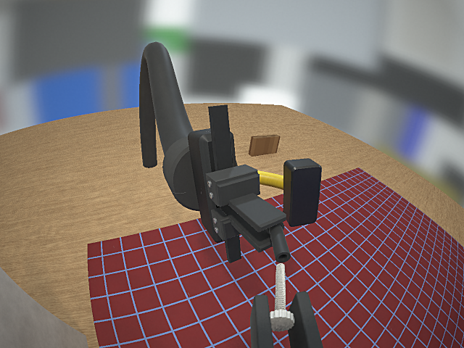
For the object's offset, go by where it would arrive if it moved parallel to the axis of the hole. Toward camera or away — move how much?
1.9 mm toward the camera.
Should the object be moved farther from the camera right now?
No
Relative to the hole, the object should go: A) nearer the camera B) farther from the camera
A
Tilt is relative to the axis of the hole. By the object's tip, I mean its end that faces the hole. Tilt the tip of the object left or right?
Left
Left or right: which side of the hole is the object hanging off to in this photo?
left
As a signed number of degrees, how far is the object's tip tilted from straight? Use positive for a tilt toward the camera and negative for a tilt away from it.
-12°
